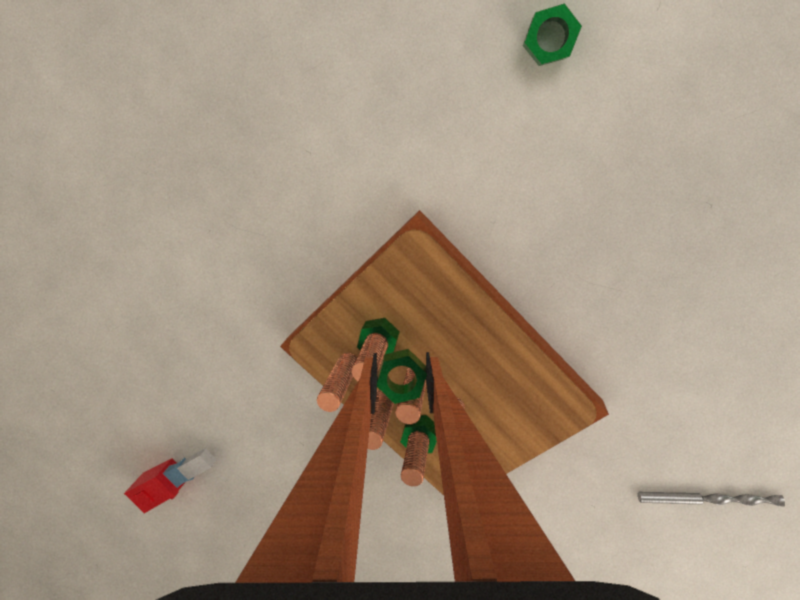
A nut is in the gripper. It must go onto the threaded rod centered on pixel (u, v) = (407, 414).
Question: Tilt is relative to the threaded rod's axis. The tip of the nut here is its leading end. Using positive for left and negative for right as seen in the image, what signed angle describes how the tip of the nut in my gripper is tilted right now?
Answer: 7°
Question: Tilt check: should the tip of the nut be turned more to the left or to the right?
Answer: right
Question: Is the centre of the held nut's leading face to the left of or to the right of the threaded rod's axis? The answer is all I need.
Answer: left
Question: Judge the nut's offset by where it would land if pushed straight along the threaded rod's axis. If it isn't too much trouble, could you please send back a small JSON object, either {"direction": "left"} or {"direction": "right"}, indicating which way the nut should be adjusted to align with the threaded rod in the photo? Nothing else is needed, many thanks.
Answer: {"direction": "right"}
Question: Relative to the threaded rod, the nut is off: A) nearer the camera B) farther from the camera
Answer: A
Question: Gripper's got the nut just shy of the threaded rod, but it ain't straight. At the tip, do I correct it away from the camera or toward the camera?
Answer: Toward
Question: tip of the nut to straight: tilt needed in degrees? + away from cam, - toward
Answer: -14°
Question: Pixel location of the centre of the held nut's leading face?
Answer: (401, 371)
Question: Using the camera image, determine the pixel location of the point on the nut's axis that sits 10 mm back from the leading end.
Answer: (401, 379)
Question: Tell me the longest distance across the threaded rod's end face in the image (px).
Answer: 24 px
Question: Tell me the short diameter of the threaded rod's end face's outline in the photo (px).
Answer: 20 px
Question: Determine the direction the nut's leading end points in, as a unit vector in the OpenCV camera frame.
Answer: [0.01, -0.18, 0.98]
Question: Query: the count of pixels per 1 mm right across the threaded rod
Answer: 2.1
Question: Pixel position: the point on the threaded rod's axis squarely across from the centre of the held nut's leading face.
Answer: (406, 419)
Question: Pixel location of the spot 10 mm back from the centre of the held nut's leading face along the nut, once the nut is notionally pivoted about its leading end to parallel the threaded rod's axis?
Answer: (397, 384)
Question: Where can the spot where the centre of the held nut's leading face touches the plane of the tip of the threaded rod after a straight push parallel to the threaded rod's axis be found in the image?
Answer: (402, 367)
